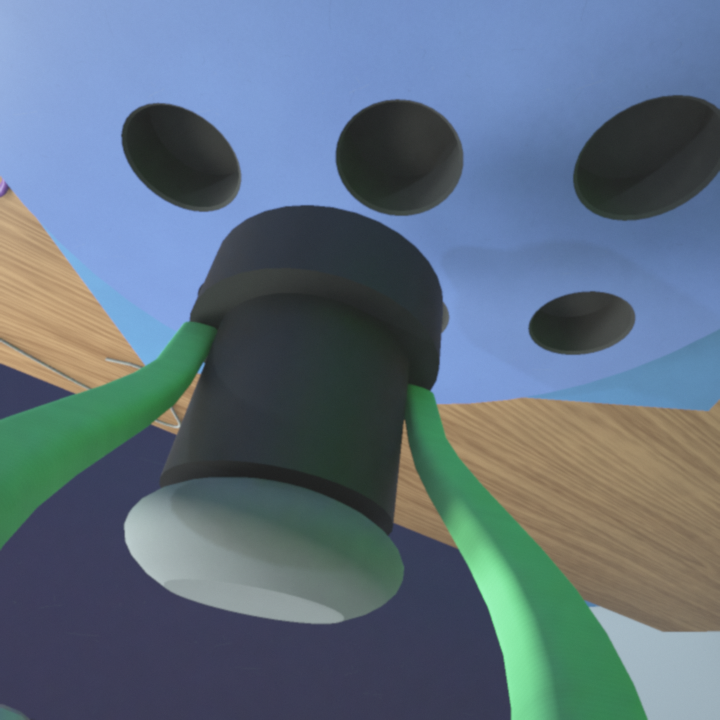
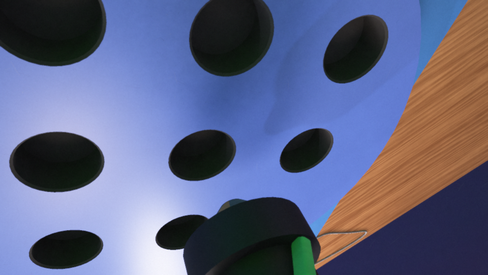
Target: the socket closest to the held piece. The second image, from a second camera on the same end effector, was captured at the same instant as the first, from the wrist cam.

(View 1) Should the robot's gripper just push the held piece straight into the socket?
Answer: No. Shift the held piece 10.3 mm to the right and 13.6 mm nearer to the camera. Then guide it straight in.
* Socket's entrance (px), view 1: (398, 163)
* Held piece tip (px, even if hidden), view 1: (339, 250)
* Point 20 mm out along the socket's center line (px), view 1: (390, 213)
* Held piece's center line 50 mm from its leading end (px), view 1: (298, 422)
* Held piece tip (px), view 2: (232, 207)
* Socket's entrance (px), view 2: (203, 156)
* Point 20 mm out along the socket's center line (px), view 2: (215, 188)
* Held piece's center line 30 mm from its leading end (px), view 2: (255, 265)
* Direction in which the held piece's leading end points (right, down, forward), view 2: [-0.34, -0.64, 0.69]
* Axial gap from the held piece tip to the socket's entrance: 21.3 mm
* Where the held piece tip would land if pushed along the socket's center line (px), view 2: (218, 174)
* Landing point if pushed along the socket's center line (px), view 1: (352, 198)
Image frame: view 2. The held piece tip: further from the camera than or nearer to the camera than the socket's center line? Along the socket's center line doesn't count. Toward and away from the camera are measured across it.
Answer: Further
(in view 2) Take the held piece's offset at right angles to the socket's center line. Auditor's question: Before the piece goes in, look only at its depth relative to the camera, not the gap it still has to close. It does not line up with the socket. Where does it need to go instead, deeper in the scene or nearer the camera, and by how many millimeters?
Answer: Nearer the camera, 16.6 mm
